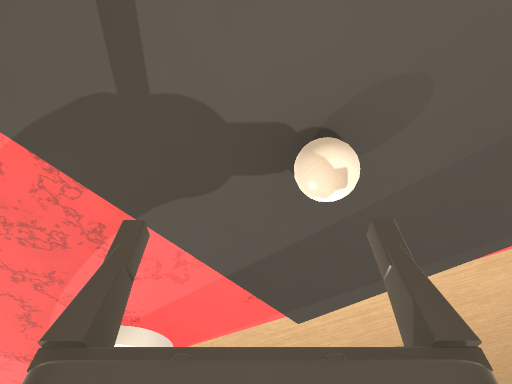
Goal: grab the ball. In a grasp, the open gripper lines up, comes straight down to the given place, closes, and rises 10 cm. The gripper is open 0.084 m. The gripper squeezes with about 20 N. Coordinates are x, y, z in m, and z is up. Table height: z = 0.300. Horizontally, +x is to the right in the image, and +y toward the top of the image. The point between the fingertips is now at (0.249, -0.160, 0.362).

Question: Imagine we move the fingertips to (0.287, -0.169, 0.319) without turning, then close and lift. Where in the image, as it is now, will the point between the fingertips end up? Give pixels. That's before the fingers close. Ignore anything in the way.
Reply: (332, 176)

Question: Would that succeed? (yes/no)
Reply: yes

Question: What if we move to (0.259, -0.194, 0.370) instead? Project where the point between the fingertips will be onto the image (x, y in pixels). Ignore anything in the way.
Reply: (280, 294)

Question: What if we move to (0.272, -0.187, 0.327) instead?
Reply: (300, 212)

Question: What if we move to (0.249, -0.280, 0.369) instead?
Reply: (257, 366)

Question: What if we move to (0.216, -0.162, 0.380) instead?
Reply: (161, 269)
